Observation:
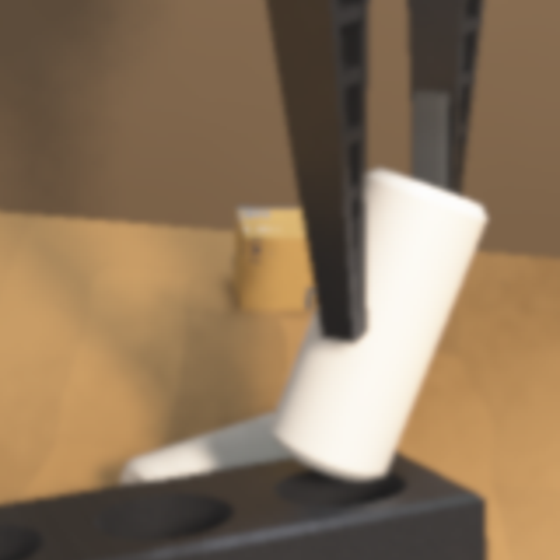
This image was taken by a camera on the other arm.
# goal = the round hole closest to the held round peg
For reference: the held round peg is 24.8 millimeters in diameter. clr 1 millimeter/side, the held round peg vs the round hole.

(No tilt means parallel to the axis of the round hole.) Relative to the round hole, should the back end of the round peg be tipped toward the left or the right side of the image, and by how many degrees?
Toward the left side, 23 degrees

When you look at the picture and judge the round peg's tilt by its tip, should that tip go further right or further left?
The tip should go further right.

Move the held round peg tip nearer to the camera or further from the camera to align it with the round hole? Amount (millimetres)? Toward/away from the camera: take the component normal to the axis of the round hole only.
Can't tell exactly from this view: probably between 6.0 mm nearer and 4.0 mm further. I'd look again from closer, or from another side.
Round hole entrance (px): (340, 485)
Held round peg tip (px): (324, 456)
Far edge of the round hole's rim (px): (338, 466)
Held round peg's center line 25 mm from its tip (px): (369, 342)
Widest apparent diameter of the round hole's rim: 133 px
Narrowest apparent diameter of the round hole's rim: 41 px
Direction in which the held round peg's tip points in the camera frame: [-0.34, 0.93, 0.16]
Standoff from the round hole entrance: 5.6 mm
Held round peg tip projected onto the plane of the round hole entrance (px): (325, 483)
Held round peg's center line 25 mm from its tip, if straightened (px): (318, 334)
